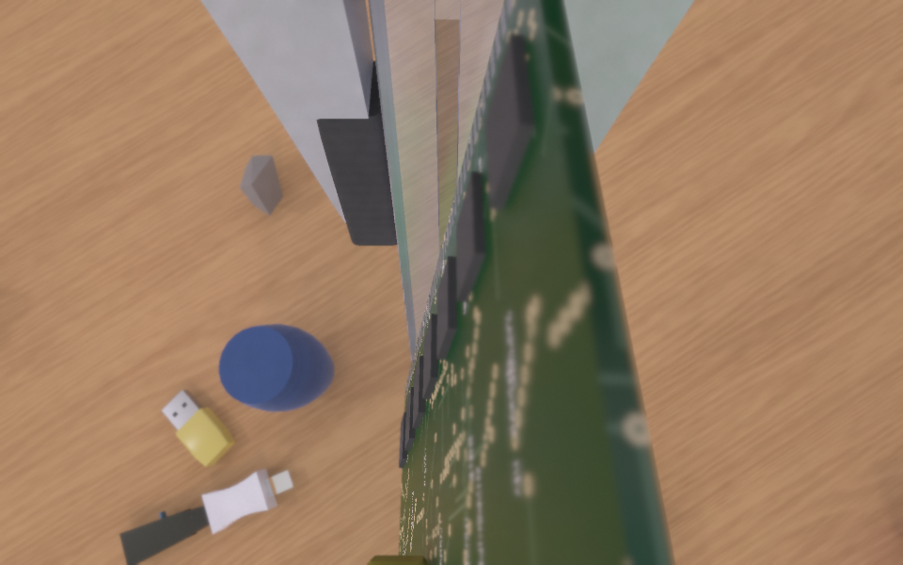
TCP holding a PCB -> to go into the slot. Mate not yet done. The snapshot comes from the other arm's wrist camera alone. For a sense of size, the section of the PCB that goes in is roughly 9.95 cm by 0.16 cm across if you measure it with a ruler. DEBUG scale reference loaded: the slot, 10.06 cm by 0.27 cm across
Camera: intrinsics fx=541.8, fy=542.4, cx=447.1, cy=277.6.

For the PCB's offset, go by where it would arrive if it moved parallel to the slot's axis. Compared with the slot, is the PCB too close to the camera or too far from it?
Too close
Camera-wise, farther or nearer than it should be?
Nearer
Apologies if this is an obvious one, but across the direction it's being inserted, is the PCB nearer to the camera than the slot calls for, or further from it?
nearer
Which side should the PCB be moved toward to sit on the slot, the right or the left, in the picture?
right
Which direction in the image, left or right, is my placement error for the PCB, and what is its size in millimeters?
Left, 1 mm
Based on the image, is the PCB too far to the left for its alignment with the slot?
Yes
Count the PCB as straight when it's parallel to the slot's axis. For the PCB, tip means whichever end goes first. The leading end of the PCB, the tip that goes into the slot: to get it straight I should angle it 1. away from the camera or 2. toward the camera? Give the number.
1
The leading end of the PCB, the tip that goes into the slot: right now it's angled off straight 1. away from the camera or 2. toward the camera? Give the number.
2
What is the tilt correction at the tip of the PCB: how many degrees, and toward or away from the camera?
4° away from the camera
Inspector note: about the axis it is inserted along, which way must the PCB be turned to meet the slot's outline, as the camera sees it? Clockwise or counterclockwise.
counterclockwise
